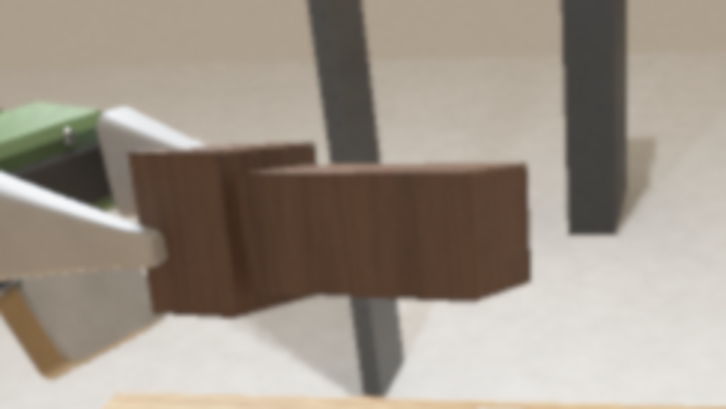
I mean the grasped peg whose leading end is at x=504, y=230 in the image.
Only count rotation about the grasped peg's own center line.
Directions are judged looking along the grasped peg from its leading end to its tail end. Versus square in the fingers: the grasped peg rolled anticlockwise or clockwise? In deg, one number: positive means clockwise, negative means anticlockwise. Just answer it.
12
